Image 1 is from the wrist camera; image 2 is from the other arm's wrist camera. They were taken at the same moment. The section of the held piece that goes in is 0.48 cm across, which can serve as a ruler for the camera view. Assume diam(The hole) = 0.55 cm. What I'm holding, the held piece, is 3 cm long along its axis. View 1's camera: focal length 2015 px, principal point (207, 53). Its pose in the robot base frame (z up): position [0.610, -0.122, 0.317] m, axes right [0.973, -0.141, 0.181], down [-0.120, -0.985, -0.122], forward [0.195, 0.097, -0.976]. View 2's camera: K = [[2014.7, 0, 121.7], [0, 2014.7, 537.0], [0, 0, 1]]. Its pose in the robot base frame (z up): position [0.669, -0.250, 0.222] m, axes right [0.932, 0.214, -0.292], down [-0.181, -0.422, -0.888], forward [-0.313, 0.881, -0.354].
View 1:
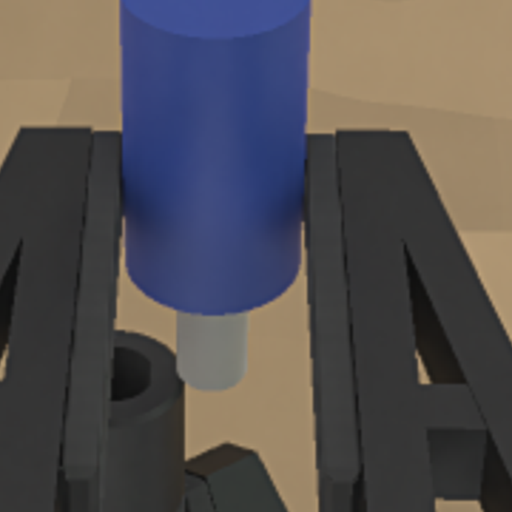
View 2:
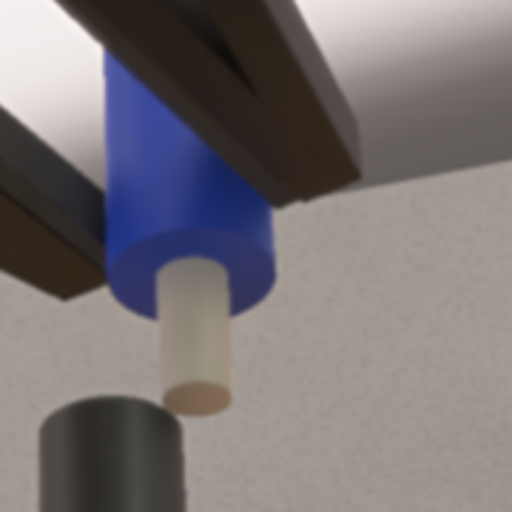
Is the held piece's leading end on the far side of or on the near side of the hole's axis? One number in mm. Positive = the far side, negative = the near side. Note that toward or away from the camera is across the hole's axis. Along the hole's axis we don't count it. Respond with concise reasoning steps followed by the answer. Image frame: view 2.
View 2: leading end at (197, 399), hole at (110, 429)
View 1: leading end at (211, 368), hole at (113, 373)
Let g be the gap along the axis, d the offset away from view 2's camera, and s the offset to the right in view 2
s ≈ 5.8 mm
In view 2 it looks 1.8 mm out along the axis: 0.86 g - 0.5 d + 0.01 s = 1.8
In view 1 it looks 0.1 mm out along the axis: 0.74 g + 0.58 d + 0.33 s = 0.1
Solving: g = 0.1 mm, d = -3.3 mm
So: -3.3
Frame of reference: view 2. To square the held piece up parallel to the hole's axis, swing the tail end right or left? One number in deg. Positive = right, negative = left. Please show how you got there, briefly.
Leading end at (197, 399)
20 mm back along its center line: (186, 152)
If it were straight, that would be at (186, 152)
The difference has a component of 0.0 px left
At about 14.38 px/mm, that's 0.0 / 14.38 = 0.0 mm
Its tail end leans asin(0.0 / 20) = 0° that way
So: 0
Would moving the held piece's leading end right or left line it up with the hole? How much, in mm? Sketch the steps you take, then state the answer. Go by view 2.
Leading end at (197, 399), hole at (110, 429)
Gap along the axis ≈ 0.2 mm
Pushed straight in, it lands at (197, 401)
Its miss has a component of 87.5 px right
Scale that way ≈ 15.2 px/mm
Offset = 87.5 / 15.2 = 5.8 mm
So: 5.8 mm left
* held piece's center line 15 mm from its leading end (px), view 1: (213, 189)
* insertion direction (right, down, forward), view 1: [-0.01, 0.84, 0.55]
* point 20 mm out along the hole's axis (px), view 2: (105, 185)
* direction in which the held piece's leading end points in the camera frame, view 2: [0.02, 0.89, -0.45]
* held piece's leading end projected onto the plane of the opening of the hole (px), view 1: (211, 370)
